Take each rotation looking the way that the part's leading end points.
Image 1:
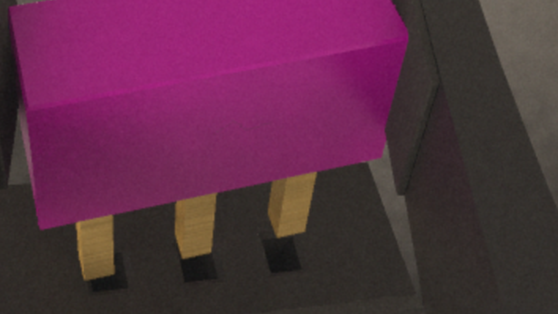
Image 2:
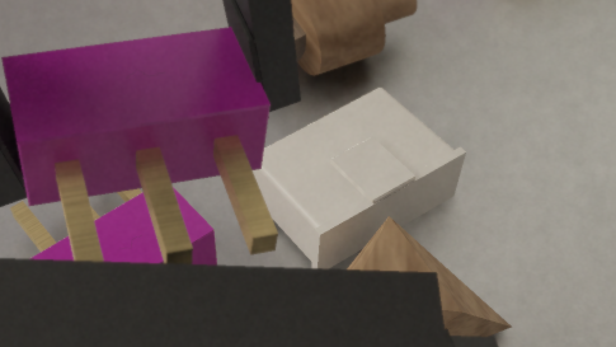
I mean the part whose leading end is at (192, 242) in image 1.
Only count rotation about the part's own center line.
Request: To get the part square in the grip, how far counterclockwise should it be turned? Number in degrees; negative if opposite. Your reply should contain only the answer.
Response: -14.6
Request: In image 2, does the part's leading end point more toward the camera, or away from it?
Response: Toward
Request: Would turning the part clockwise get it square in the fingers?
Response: Yes
